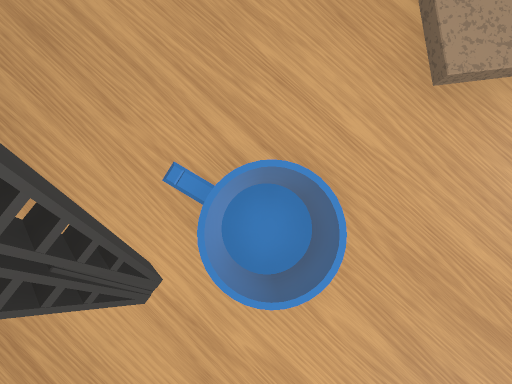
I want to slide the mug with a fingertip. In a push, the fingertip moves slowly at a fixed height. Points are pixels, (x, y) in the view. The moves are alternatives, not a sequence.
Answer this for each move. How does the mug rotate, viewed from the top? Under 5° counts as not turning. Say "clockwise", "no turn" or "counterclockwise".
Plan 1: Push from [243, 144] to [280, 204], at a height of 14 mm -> clockwise
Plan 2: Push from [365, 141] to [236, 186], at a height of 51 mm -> counterclockwise
